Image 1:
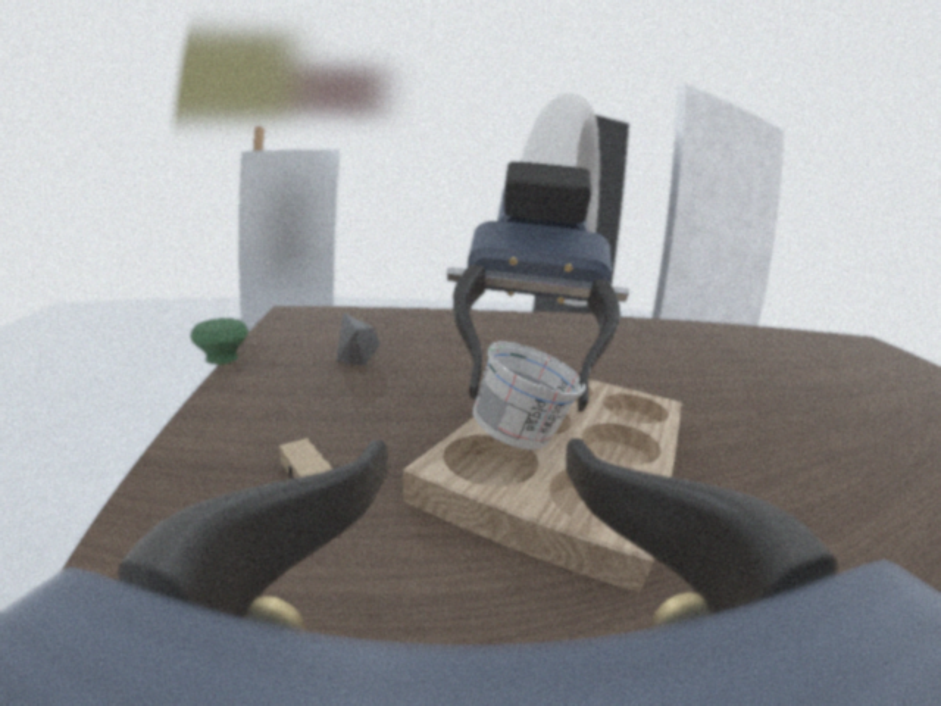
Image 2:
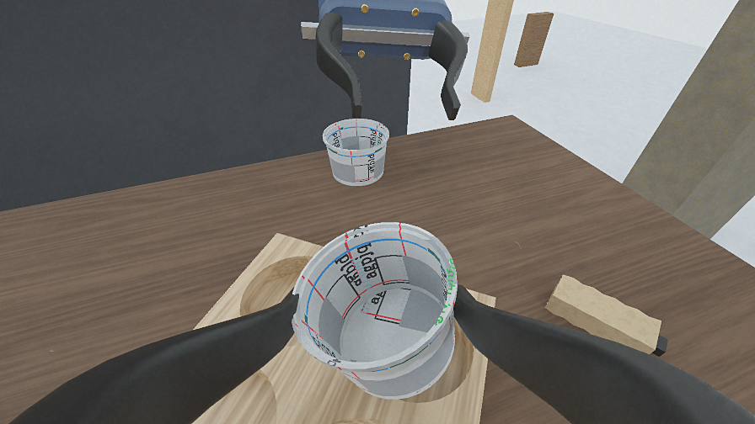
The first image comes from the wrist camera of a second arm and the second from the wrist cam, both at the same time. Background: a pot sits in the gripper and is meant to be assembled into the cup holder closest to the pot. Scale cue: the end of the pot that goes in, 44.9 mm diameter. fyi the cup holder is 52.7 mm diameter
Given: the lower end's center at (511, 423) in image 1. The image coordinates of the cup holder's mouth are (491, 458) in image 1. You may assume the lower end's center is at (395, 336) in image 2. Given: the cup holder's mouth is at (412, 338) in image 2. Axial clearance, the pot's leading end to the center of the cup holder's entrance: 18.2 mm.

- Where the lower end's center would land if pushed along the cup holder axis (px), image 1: (507, 452)
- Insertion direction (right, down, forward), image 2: [0.02, 0.74, 0.68]
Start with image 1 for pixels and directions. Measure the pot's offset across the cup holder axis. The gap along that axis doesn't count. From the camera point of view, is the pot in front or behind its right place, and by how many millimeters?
Behind, 8.4 mm
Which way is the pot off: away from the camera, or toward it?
away
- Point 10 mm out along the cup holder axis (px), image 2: (414, 326)
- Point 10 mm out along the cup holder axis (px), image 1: (493, 442)
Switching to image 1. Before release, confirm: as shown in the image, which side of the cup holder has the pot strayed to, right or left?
Right
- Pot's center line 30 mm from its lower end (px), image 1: (533, 376)
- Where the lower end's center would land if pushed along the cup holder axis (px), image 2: (394, 356)
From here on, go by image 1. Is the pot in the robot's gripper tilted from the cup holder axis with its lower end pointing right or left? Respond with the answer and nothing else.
Left
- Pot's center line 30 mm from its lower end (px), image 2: (374, 292)
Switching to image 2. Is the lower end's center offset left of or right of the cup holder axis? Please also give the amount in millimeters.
Left, 7.1 mm
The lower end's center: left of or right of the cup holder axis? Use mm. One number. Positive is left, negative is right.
7.1
